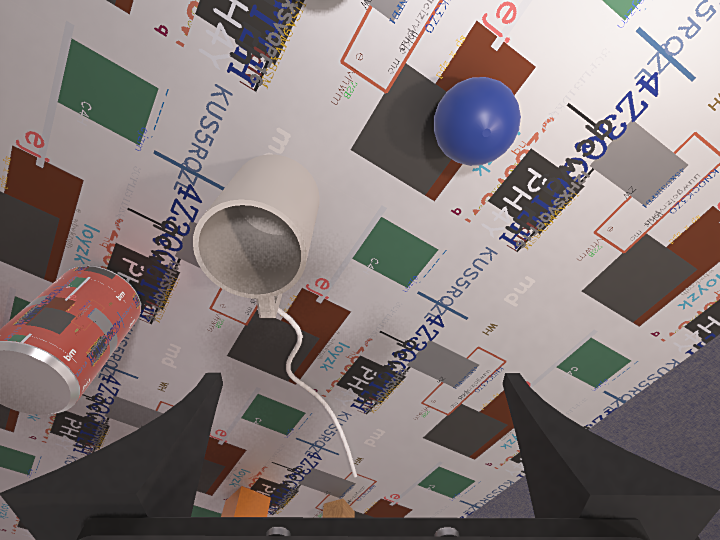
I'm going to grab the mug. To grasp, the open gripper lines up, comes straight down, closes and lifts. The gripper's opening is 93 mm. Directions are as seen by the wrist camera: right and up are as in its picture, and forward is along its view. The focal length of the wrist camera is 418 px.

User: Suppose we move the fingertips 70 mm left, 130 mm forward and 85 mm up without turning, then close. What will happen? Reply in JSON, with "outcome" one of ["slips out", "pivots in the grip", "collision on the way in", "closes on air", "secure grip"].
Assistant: {"outcome": "slips out"}
